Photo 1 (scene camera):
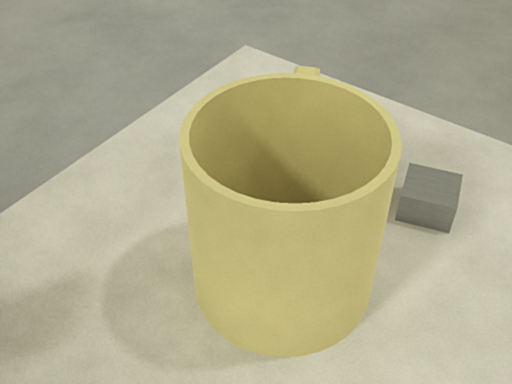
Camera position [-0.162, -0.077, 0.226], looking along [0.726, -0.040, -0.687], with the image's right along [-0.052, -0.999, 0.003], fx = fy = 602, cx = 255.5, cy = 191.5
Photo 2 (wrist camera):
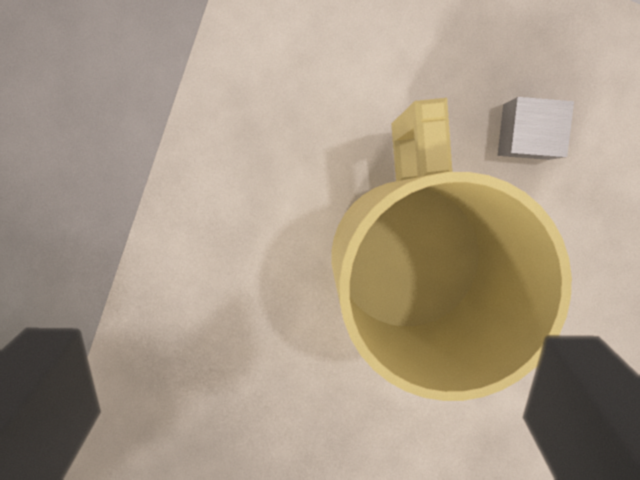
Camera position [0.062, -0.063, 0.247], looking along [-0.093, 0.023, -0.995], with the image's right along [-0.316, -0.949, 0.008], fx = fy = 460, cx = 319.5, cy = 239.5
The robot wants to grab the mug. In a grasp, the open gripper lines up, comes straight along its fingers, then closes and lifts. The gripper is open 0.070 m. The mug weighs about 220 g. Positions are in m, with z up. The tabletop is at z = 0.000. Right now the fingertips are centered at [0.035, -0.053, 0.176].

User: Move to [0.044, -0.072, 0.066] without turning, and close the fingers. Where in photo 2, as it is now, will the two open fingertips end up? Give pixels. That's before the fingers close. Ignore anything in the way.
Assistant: [262, 229] and [440, 232]

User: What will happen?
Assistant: It's held firmly, and lifts cleanly.

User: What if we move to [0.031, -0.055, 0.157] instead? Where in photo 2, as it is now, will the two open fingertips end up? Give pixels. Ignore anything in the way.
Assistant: [153, 349] and [503, 354]

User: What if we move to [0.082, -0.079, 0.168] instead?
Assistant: [157, 42] and [579, 50]

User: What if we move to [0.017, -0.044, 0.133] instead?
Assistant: [162, 381] and [436, 385]
